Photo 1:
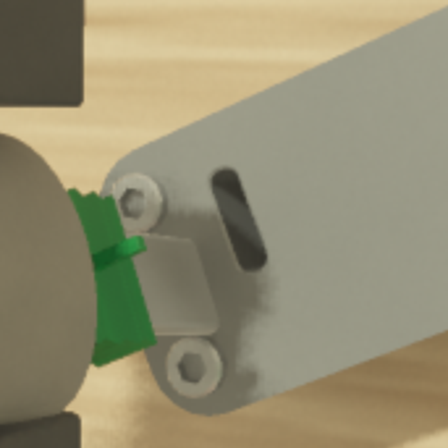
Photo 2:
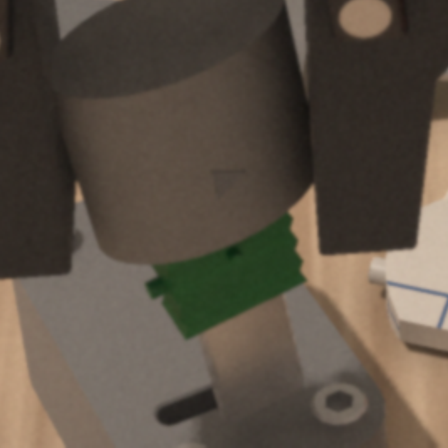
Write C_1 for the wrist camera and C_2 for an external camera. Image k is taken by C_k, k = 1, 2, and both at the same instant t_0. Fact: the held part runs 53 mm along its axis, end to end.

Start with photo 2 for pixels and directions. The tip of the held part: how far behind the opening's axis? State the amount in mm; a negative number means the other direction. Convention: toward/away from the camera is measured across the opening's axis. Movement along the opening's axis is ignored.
-3.4
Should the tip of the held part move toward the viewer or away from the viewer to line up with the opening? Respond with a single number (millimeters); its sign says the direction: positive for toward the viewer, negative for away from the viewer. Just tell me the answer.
-3.4
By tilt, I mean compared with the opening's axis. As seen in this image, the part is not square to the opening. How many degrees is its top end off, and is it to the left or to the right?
7 degrees, to the left
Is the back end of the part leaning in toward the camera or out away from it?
toward
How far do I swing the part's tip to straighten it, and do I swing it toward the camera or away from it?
3°, toward the camera
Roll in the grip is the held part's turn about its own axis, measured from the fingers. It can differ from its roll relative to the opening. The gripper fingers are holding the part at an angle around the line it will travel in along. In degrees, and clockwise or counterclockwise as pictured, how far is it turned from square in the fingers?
24 degrees, counterclockwise
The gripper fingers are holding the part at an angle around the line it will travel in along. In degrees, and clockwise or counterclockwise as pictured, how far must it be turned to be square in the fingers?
24 degrees, clockwise
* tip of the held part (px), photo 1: (198, 287)
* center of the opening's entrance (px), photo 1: (237, 220)
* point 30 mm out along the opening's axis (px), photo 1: (86, 234)
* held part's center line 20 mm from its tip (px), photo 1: (88, 279)
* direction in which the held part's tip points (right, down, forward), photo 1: [0.39, 0.12, 0.91]
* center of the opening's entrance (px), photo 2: (203, 399)
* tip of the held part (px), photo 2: (263, 398)
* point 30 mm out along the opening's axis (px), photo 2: (180, 195)
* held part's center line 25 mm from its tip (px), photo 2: (221, 240)
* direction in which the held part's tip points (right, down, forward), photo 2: [0.08, 0.77, 0.63]
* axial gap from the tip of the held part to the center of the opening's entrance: 2.5 mm
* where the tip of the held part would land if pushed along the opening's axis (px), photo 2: (265, 414)
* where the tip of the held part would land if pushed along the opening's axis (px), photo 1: (208, 285)
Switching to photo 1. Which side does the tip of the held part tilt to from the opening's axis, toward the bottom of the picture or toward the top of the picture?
down
